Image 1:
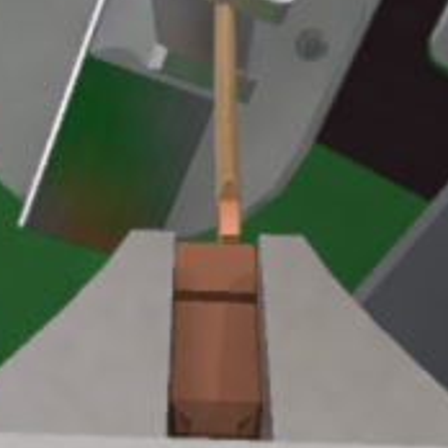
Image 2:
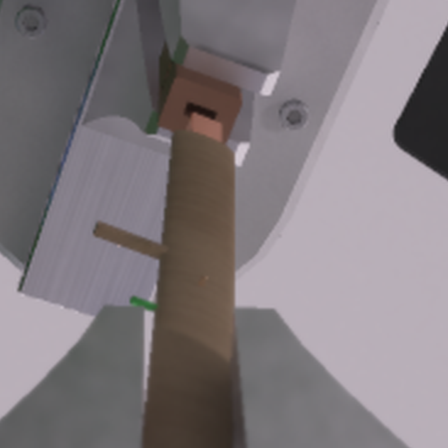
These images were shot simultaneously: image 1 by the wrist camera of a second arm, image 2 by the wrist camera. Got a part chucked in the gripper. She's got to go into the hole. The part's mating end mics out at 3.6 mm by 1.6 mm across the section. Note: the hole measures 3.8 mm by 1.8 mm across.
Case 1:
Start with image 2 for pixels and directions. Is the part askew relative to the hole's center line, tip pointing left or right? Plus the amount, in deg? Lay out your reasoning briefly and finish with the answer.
Tip at (204, 123)
50 mm back along its center line: (193, 334)
If it were straight, that would be at (216, 342)
The difference has a component of 21.9 px left
At about 11.35 px/mm, that's 21.9 / 11.35 = 1.9 mm
Its rear end leans asin(1.9 / 50) = 2° that way, so its tip points right
Answer: right, 2°
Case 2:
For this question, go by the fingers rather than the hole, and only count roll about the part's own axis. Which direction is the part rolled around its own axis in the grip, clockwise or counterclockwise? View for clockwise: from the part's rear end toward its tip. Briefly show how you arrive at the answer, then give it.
Across its tip, its midline runs from (190, 117) to (219, 129)
Square in the fingers, that would run from (189, 123) to (220, 124)
So it's rolled about 20° clockwise
Answer: clockwise
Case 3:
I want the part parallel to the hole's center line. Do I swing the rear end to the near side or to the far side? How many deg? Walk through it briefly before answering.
If it were straight, the part would be seen about 22° from end-on
It's seen about 21° from end-on
Its rear end leans 22 - 21 = 1° to the near side, so its tip points to the far side
Answer: far side, 1°
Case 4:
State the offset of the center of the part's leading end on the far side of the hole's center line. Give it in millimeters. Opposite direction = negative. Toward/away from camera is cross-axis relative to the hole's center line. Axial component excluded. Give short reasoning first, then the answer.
Image 2: tip at (204, 123), hole at (200, 113)
Image 1: tip at (229, 251), hole at (213, 289)
Let g be the gap along the axis, d the offset away from image 2's camera, and s the offset to the right in image 2
s ≈ 0.5 mm
In image 2 it looks 1.2 mm out along the axis: 0.37 g + 0.93 d = 1.2
In image 1 it looks 3.3 mm out along the axis: 0.52 g + 0.37 d + 0.77 s = 3.3
Solving: g = 6.5 mm, d = -1.3 mm
Answer: -1.3
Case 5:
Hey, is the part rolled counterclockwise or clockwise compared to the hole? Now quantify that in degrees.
clockwise, 1°
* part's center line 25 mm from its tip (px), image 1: (227, 137)
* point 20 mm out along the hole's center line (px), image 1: (213, 179)
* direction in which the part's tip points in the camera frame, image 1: [0.00, 0.56, -0.83]
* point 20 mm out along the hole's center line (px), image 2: (203, 183)
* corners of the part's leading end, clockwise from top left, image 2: (192, 111), (222, 123), (216, 135), (187, 124)
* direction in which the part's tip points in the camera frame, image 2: [0.03, -0.57, 0.82]
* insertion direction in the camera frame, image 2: [-0.01, -0.59, 0.81]
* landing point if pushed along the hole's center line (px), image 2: (203, 102)
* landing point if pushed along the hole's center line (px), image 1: (229, 290)
